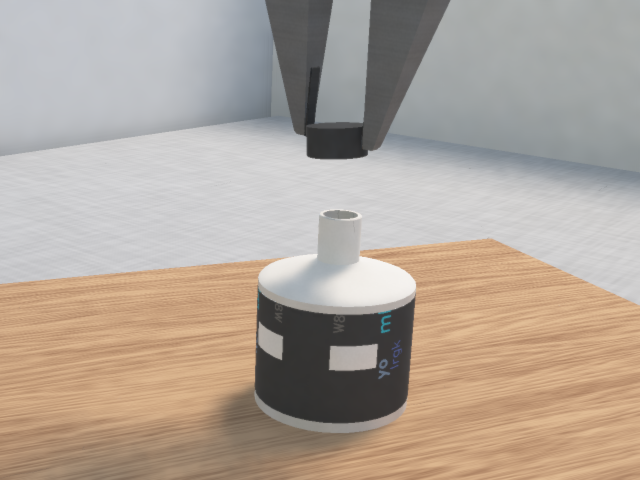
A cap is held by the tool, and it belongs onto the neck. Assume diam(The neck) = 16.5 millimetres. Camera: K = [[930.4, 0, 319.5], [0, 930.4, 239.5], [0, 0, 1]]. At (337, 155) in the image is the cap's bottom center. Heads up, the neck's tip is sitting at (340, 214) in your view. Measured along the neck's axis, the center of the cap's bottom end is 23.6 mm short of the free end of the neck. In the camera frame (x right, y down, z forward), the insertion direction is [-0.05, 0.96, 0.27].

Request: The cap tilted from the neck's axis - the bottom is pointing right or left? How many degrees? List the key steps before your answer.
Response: Bottom at (337, 155)
10 mm back along its center line: (336, 128)
If it were straight, that would be at (338, 128)
The difference has a component of 1.9 px left
At about 2.7 px/mm, that's 1.9 / 2.7 = 0.7 mm
Its top leans asin(0.7 / 10) = 4° that way, so its bottom points right
So: Right, 4°

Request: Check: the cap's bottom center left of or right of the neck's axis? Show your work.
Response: Bottom at (337, 155), neck at (340, 214)
Gap along the axis ≈ 23.6 mm
Pushed straight on, it lands at (334, 216)
Its miss has a component of 6.2 px left
Scale that way ≈ 2.62 px/mm
Offset = 6.2 / 2.62 = 2.4 mm
So: Left

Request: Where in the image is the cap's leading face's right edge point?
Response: (368, 154)

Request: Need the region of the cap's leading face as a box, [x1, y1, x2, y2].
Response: [307, 151, 368, 159]

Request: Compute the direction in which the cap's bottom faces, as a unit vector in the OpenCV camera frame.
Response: [0.02, 0.97, 0.22]

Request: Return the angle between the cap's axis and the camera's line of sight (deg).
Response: 82°

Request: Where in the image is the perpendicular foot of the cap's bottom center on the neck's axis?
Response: (343, 153)
